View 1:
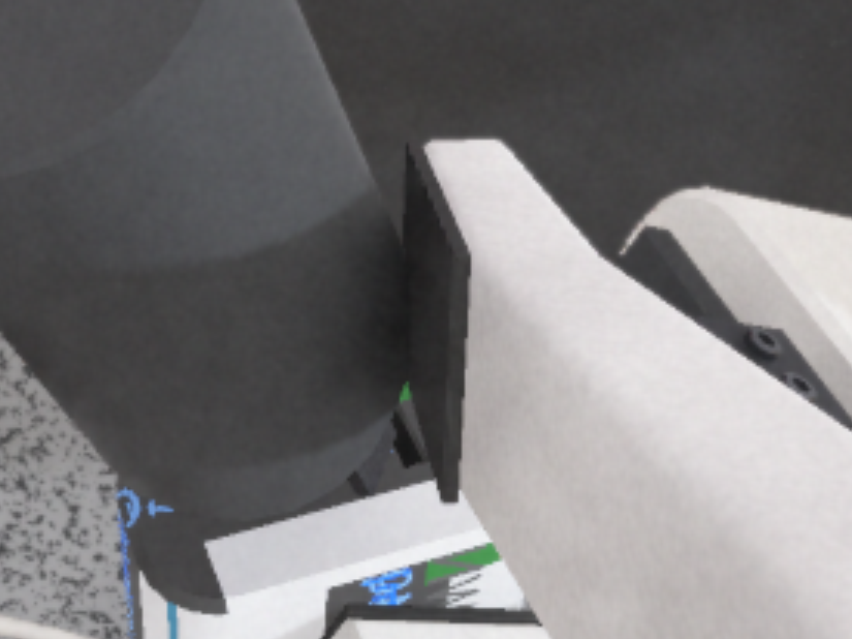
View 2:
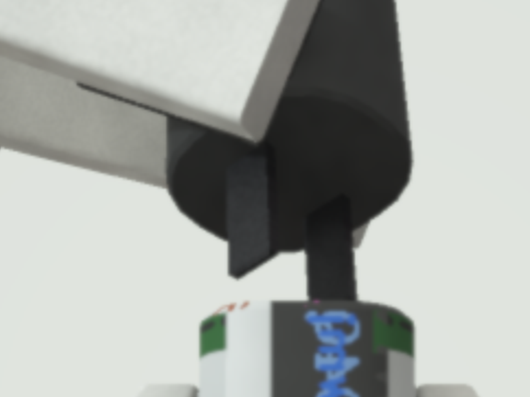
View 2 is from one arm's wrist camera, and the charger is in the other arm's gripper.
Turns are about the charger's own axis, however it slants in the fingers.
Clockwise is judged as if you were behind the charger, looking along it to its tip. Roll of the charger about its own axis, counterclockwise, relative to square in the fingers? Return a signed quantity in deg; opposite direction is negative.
-24
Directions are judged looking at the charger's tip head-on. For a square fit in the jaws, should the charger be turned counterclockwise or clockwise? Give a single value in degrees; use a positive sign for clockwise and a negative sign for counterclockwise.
24
